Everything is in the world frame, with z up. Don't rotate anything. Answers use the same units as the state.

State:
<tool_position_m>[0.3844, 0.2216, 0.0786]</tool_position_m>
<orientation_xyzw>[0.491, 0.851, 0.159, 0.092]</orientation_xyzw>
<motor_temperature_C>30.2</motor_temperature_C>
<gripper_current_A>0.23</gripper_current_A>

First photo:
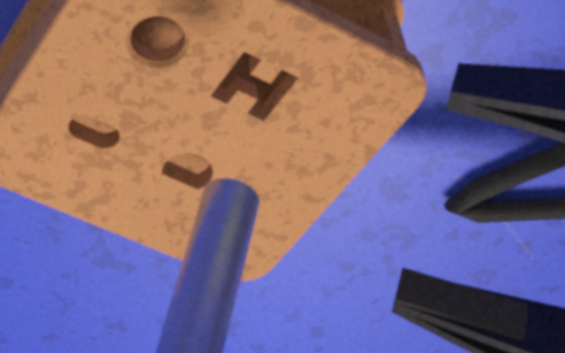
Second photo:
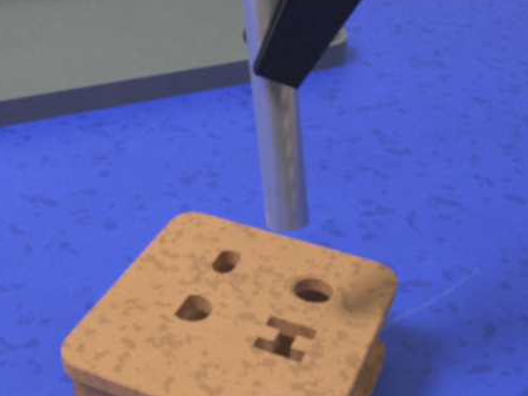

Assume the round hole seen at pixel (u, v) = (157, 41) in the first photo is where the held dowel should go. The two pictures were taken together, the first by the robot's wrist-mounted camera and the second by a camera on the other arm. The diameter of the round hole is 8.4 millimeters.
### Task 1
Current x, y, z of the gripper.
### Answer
[0.3844, 0.2216, 0.0786]
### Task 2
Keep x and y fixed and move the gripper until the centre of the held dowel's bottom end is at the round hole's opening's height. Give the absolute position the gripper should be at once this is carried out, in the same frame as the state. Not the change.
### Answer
[0.3844, 0.2216, 0.0540]
